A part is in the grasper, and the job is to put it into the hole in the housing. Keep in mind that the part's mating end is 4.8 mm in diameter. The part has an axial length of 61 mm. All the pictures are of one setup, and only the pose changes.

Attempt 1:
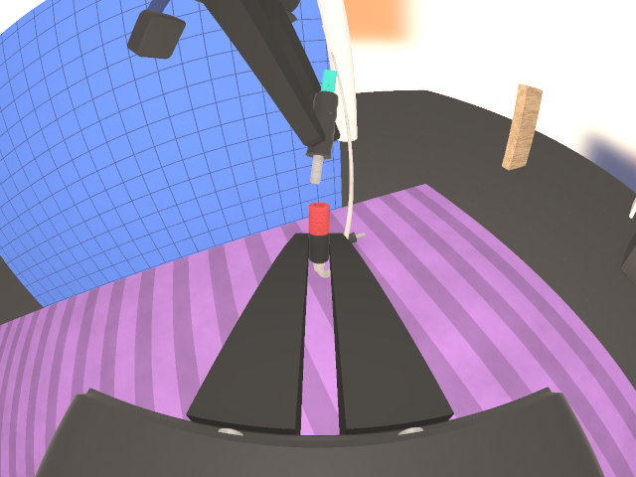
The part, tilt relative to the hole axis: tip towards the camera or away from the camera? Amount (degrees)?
towards, 18°

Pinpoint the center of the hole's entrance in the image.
(319, 204)

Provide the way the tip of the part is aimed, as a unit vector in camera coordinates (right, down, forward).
[-0.13, 0.99, 0.09]

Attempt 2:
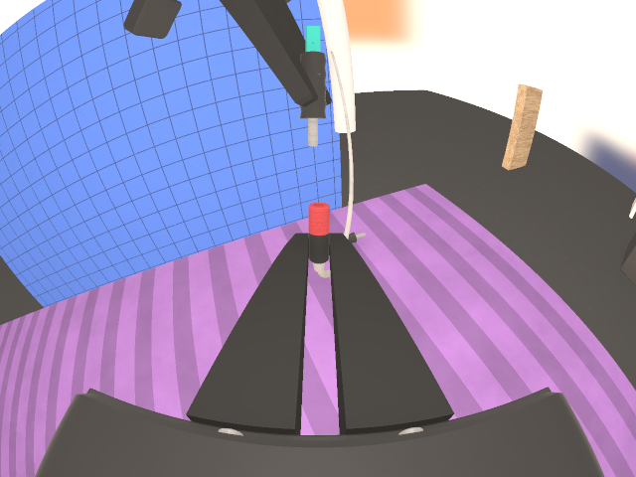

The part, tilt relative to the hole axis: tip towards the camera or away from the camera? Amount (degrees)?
0°

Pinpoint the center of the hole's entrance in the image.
(319, 204)

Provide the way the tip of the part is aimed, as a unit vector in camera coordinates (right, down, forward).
[0.00, 0.92, 0.40]

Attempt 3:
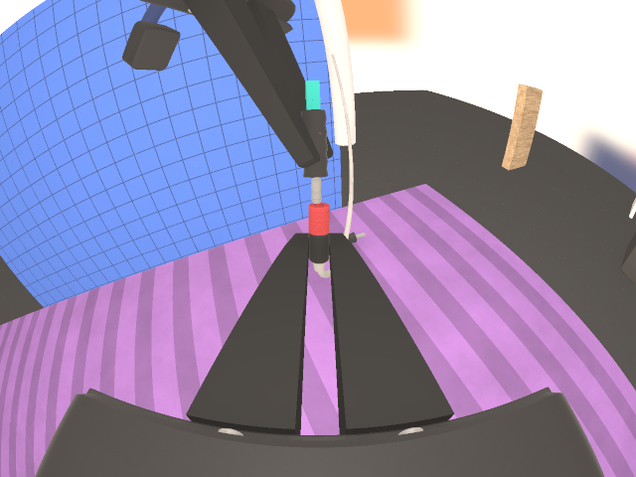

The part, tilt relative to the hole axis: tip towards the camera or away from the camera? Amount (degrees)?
towards, 3°

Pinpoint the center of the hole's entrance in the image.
(319, 204)

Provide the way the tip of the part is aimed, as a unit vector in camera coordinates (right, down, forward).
[0.03, 0.94, 0.35]

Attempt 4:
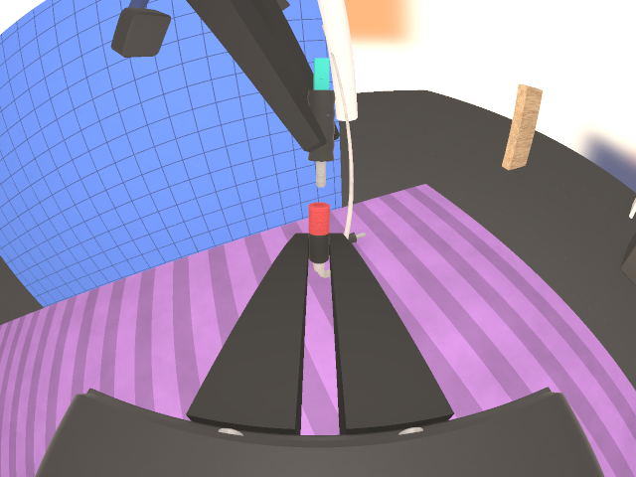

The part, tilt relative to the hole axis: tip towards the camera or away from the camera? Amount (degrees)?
away, 5°

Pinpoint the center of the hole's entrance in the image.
(319, 204)

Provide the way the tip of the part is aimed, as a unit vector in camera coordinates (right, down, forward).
[0.00, 0.88, 0.48]

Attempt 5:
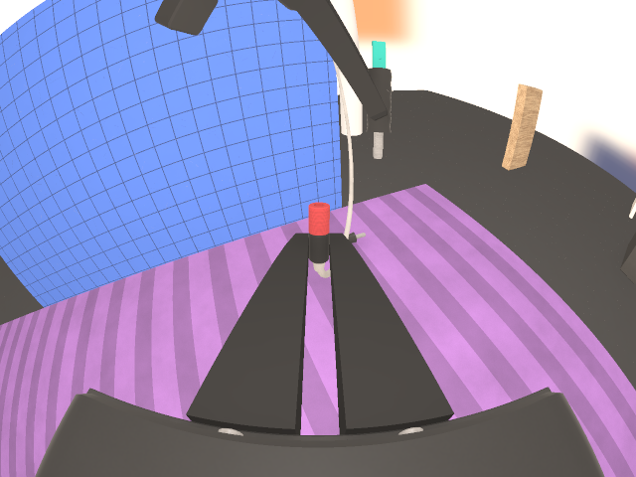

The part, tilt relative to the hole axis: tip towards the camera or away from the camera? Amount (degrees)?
away, 2°

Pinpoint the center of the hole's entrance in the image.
(319, 204)

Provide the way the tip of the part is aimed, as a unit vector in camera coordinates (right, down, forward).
[0.01, 0.90, 0.43]

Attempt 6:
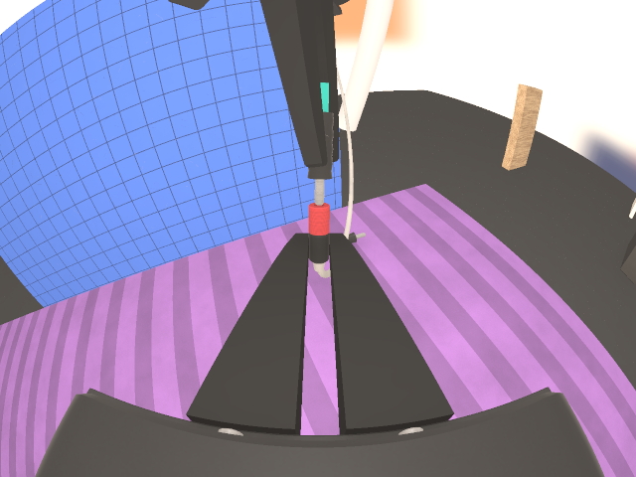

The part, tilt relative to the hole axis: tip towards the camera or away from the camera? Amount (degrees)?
towards, 3°

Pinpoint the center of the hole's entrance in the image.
(319, 204)

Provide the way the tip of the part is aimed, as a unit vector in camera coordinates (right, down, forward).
[-0.02, 0.93, 0.36]

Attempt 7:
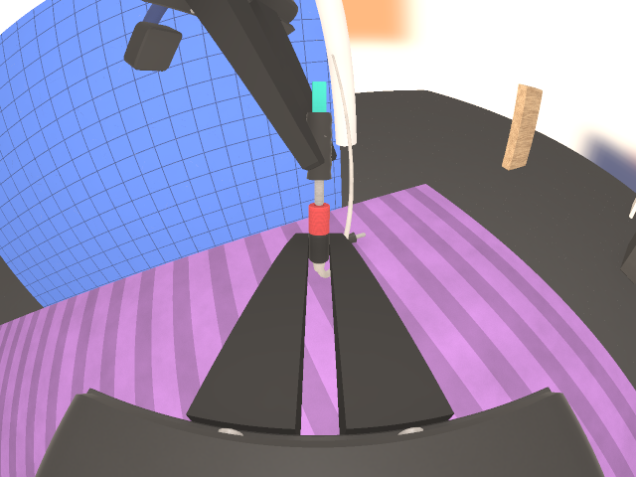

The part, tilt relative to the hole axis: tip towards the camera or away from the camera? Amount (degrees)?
0°

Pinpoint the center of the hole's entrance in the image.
(319, 204)

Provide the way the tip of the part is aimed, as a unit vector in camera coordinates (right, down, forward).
[0.00, 0.92, 0.40]

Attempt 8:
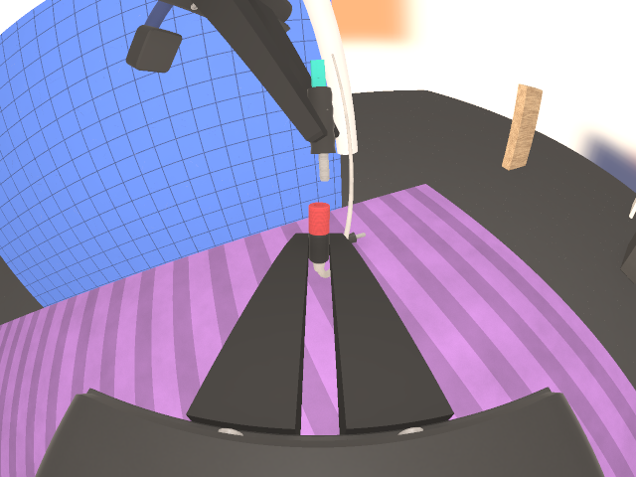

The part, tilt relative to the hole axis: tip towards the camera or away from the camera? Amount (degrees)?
towards, 4°

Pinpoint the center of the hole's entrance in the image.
(319, 204)

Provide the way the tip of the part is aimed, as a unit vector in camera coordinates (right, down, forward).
[0.06, 0.94, 0.33]
